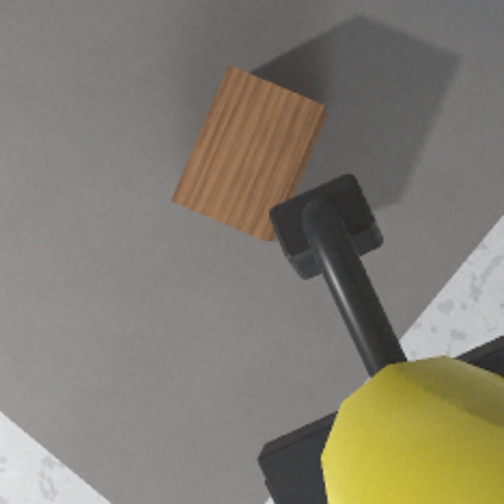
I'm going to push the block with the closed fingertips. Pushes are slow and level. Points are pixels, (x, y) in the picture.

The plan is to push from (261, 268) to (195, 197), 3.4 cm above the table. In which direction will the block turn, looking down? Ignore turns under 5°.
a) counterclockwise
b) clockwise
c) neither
b
